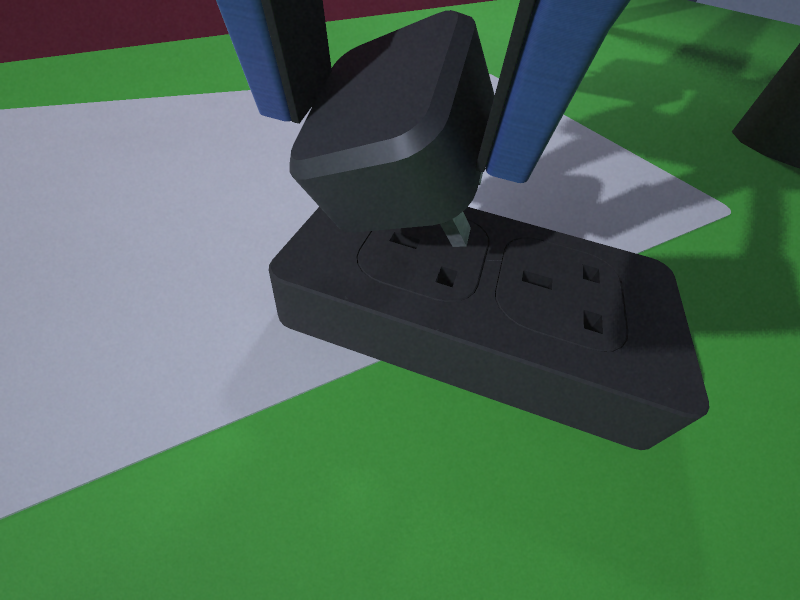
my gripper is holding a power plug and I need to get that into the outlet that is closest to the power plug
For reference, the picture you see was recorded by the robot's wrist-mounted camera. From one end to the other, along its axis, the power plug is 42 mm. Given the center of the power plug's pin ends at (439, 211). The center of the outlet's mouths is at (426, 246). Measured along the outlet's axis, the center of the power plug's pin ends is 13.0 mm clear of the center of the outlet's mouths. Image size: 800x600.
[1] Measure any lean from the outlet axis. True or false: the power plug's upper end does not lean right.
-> true
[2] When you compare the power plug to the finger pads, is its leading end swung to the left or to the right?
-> right
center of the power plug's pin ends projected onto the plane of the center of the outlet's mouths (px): (432, 244)
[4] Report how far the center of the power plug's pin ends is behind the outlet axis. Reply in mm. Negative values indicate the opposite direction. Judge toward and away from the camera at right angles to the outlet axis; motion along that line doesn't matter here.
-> 1.9
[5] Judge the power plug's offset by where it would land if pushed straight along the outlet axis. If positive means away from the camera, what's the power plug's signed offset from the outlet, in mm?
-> +1.9 mm
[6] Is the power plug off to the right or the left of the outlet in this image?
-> The right
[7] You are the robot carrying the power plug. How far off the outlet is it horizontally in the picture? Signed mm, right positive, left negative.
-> +1.6 mm
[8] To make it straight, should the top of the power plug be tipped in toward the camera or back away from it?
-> It should be tipped 18 degrees back away from the camera.
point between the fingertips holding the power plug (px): (398, 121)
